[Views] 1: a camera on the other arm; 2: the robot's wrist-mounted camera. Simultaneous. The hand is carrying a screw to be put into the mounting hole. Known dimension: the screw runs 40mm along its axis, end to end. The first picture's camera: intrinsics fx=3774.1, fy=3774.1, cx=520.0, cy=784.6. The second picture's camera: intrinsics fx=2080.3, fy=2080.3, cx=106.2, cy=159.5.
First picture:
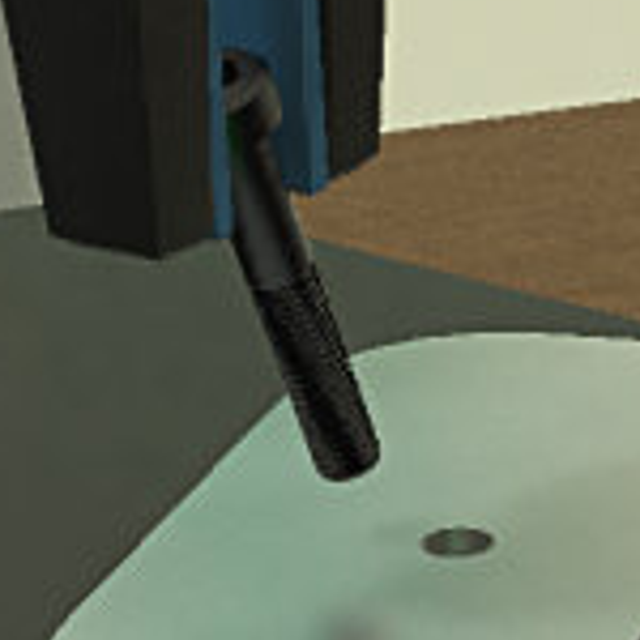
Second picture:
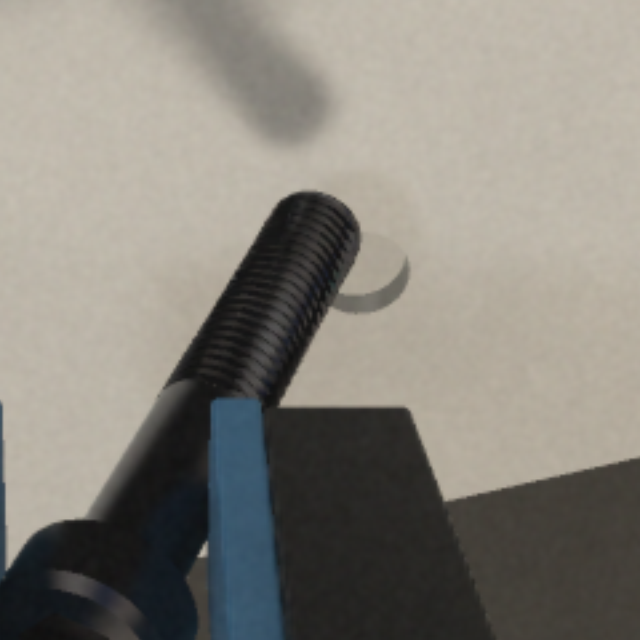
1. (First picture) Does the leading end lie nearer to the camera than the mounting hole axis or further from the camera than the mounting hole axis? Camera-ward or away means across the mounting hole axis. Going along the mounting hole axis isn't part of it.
Further
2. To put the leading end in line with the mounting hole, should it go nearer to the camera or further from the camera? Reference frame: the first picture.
Nearer
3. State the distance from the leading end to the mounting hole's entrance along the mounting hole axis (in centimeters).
0.75 cm
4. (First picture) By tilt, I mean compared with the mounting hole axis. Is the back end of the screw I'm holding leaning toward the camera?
Yes.
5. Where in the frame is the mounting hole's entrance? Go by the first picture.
(457, 542)
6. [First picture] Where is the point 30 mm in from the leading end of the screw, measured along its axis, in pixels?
(246, 180)
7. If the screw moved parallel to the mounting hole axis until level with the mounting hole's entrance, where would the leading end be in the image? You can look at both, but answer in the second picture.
(306, 168)
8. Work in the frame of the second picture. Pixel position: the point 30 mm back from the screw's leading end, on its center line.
(146, 527)
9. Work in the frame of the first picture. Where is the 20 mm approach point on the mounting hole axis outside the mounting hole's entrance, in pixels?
(446, 322)
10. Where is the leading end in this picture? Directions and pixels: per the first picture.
(349, 460)
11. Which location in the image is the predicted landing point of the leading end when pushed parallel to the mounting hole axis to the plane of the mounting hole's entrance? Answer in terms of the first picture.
(354, 540)
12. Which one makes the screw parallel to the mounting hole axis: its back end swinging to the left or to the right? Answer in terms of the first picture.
Right
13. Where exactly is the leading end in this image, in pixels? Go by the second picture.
(316, 230)
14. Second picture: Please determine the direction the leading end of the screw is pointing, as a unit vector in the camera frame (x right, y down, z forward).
[0.36, -0.46, 0.81]
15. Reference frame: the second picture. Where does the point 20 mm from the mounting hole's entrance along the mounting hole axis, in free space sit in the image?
(397, 464)
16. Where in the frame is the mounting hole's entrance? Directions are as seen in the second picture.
(361, 273)
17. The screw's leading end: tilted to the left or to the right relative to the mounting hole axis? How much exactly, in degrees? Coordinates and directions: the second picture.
Right, 21°
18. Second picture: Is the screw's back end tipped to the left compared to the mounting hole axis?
Yes
